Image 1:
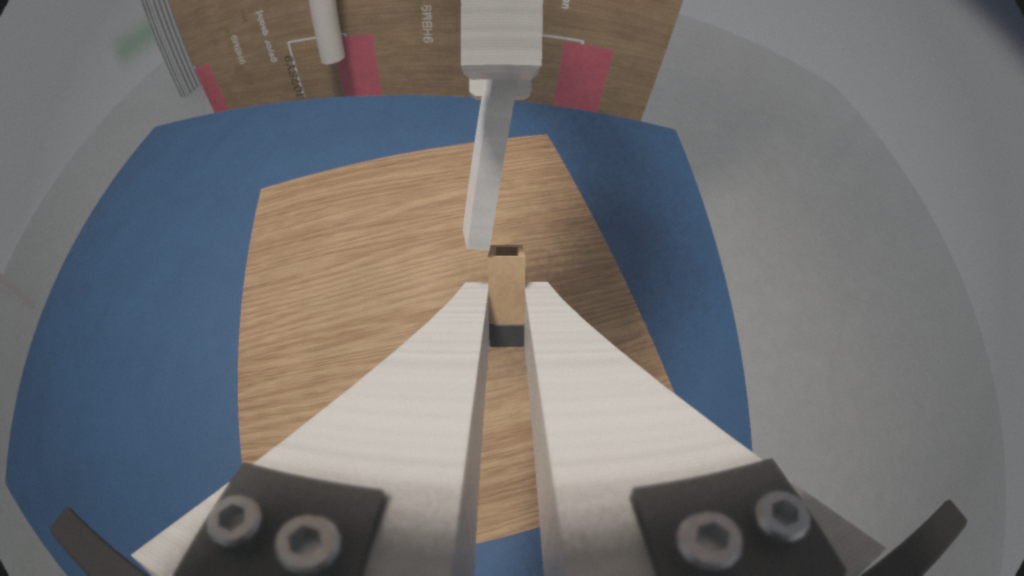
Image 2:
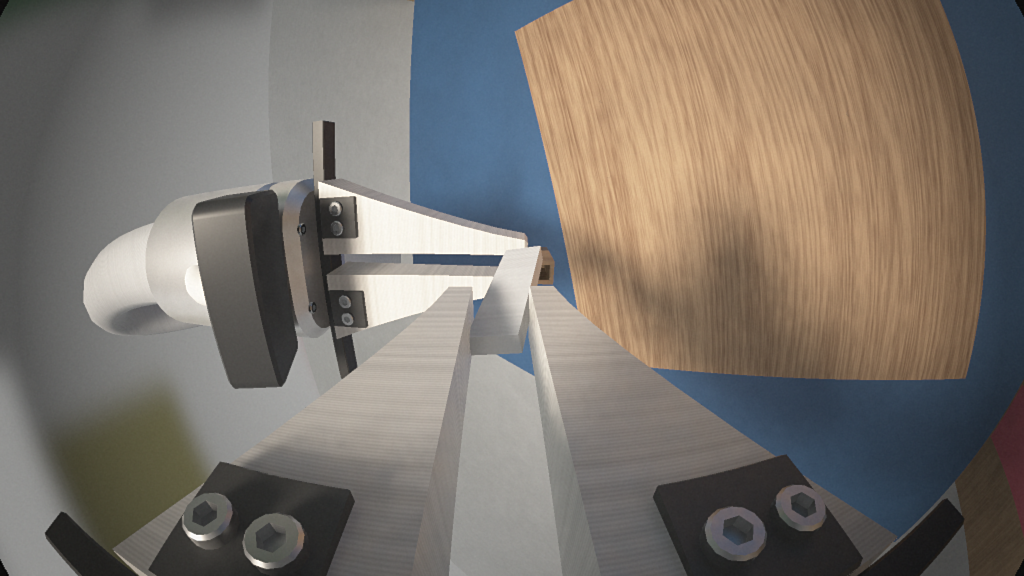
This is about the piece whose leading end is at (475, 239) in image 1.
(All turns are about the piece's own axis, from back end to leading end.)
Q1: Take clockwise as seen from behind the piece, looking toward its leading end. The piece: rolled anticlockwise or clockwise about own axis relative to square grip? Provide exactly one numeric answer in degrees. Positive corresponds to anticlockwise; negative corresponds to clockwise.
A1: 11.6
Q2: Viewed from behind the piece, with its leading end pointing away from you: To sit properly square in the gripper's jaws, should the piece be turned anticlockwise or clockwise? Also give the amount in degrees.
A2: 11.6° clockwise
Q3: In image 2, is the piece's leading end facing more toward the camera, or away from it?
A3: away
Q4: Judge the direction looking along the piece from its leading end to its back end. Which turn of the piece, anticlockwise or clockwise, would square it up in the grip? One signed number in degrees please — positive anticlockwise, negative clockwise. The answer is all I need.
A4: 11.6
